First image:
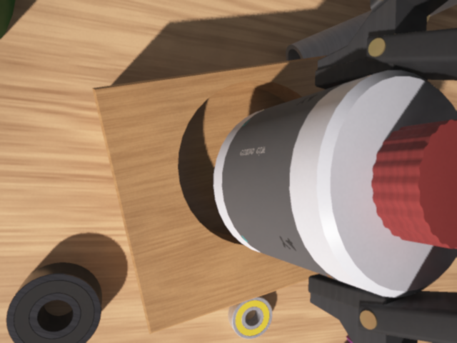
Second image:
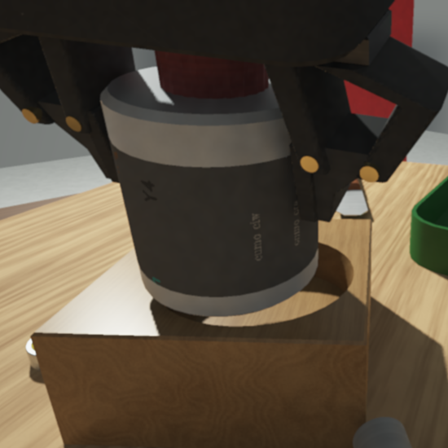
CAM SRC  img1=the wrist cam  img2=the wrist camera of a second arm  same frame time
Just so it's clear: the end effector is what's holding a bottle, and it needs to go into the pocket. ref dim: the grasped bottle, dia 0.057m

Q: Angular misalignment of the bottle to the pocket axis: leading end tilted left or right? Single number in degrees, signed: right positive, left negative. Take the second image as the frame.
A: -1
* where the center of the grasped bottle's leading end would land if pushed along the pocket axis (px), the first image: (272, 180)

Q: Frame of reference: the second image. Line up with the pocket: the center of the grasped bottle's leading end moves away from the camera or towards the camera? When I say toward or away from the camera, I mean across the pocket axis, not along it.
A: away

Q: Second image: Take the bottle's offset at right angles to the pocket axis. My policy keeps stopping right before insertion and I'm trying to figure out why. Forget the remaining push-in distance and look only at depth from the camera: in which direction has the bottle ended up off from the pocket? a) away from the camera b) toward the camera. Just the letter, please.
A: b
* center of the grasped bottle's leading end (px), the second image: (233, 264)

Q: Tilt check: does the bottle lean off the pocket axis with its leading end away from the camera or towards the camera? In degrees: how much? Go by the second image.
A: away, 9°

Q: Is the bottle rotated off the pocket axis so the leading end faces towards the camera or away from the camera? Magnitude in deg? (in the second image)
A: away, 9°
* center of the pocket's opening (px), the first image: (260, 164)
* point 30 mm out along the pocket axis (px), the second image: (252, 191)
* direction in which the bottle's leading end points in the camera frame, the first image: [-0.45, 0.01, 0.89]
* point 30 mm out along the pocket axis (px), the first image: (295, 169)
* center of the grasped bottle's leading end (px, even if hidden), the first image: (277, 181)
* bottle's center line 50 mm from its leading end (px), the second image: (219, 121)
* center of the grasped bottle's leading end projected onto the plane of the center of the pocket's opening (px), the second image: (235, 277)
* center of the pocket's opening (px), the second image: (259, 272)
